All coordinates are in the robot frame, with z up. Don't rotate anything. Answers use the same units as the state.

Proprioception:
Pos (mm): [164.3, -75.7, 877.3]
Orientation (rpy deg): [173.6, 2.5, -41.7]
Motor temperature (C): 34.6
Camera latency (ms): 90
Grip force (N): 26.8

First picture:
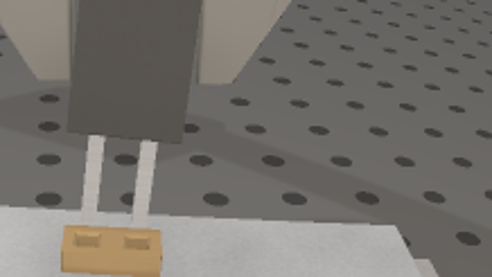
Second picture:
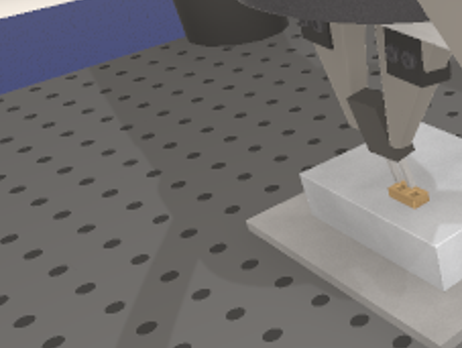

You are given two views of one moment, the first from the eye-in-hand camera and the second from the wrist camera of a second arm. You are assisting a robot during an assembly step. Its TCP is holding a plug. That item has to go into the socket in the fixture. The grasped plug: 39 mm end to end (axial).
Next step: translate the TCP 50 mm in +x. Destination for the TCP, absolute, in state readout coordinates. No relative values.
[214.3, -75.7, 877.3]
